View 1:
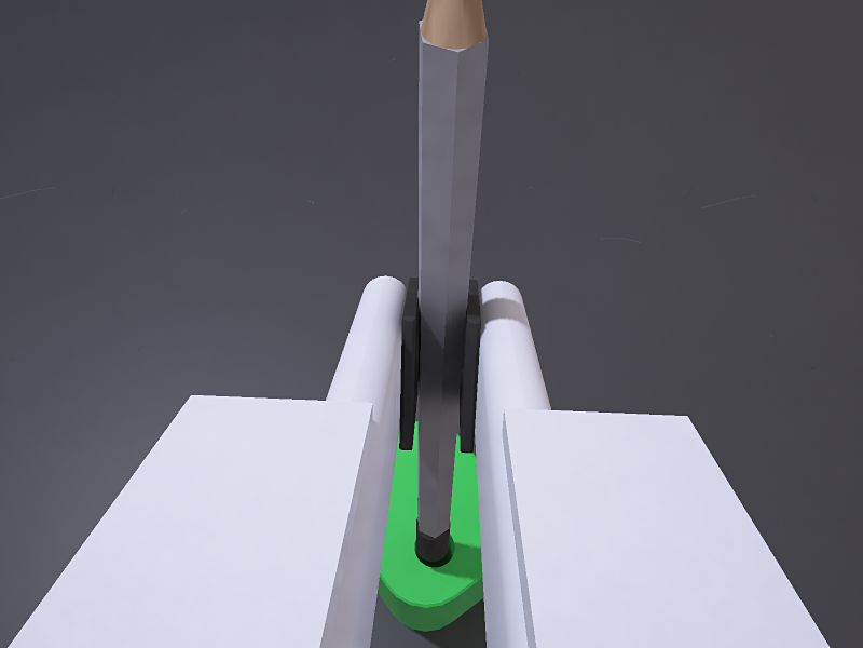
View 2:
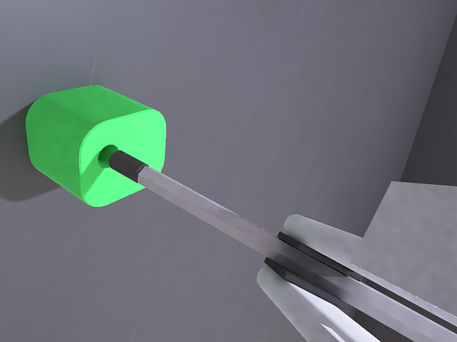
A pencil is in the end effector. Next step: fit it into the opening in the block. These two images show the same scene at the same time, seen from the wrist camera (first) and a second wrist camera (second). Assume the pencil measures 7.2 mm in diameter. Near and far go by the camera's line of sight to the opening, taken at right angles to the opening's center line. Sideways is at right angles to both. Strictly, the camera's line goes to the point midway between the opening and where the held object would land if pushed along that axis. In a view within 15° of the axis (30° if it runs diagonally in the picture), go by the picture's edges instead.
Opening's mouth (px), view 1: [434, 547]
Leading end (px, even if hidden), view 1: [432, 547]
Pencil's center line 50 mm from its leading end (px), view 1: [436, 434]
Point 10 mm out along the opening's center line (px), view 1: [435, 535]
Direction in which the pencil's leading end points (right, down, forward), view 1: [-0.01, 0.62, 0.79]
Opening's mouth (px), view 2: [108, 156]
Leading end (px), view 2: [114, 158]
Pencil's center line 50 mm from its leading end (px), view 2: [233, 224]
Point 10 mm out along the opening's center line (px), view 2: [126, 167]
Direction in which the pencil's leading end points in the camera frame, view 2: [-0.83, -0.42, 0.37]
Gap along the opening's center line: 4.0 mm
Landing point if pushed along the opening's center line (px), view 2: [107, 154]
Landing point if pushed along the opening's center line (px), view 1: [432, 551]

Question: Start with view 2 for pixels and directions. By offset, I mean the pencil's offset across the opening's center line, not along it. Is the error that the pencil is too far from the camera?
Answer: No

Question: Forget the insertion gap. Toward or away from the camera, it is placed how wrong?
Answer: Too much toward the camera

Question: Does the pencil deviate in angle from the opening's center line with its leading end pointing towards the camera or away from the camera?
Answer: Towards

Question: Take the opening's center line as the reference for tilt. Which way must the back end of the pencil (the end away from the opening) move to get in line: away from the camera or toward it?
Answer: Toward it
